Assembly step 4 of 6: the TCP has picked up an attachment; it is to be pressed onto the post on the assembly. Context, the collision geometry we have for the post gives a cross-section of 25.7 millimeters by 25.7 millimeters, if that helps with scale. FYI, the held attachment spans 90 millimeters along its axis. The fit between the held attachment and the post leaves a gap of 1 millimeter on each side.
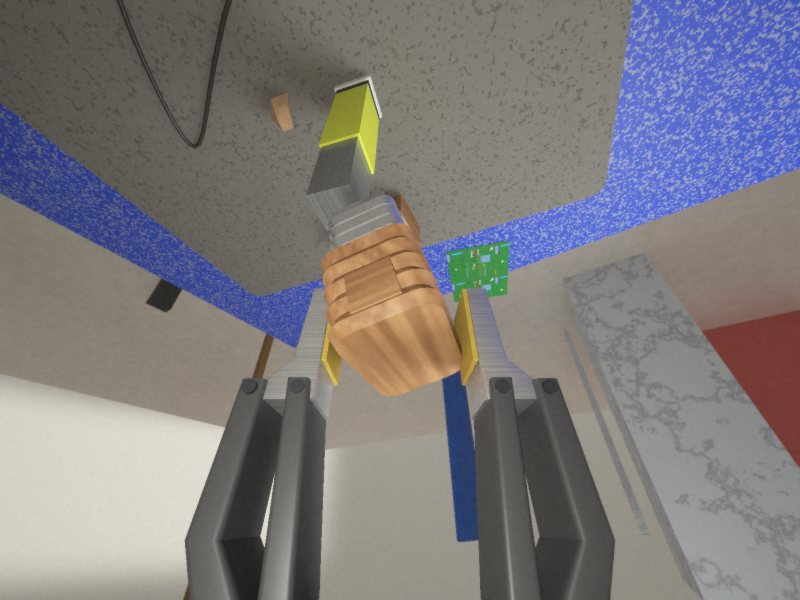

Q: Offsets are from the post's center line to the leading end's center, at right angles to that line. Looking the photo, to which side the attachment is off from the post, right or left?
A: Right
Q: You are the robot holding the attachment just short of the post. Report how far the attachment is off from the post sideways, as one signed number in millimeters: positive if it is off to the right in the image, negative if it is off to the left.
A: +18.1 mm
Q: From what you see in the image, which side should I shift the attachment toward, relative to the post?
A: The left
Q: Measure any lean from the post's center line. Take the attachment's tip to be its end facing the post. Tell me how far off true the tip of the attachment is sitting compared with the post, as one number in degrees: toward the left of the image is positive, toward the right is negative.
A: 12°
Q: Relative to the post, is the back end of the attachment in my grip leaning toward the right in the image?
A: Yes
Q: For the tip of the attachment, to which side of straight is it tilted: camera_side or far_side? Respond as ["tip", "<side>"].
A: ["tip", "far_side"]
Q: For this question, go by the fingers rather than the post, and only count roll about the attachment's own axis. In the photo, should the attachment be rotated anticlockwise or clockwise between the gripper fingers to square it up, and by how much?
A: It should be rotated 19° clockwise between the fingers.
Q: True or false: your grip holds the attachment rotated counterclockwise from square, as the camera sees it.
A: True
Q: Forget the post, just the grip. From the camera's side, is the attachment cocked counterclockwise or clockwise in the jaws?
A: counterclockwise
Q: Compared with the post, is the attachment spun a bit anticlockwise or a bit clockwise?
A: anticlockwise
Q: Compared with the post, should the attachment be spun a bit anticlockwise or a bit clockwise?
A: clockwise
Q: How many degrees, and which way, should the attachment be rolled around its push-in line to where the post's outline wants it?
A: 3° clockwise.
